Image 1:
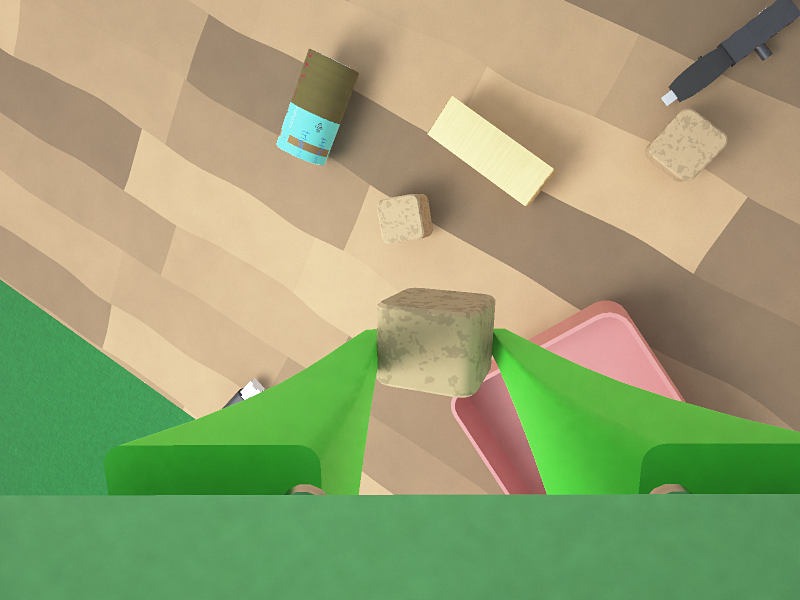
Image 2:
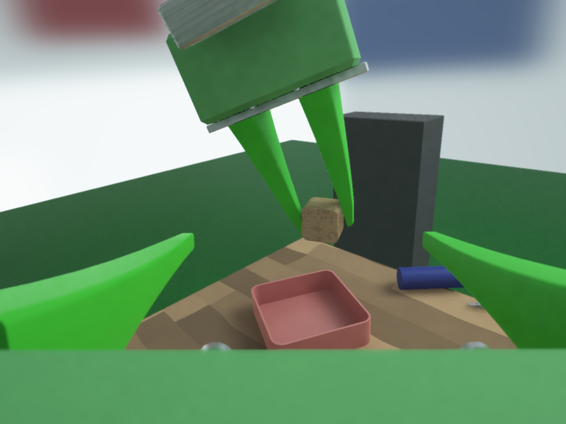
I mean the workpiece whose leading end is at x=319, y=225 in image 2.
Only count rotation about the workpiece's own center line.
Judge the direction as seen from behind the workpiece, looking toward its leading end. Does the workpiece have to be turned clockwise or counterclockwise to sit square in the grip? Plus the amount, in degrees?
Clockwise, 20 degrees
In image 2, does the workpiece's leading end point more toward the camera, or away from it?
Toward
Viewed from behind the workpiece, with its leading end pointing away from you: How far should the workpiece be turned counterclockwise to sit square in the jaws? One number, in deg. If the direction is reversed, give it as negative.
-20
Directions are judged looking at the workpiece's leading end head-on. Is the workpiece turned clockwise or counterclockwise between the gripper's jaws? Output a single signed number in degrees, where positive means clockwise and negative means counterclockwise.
+20
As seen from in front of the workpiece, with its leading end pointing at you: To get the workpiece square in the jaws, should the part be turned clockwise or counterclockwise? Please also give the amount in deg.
Counterclockwise, 20 degrees
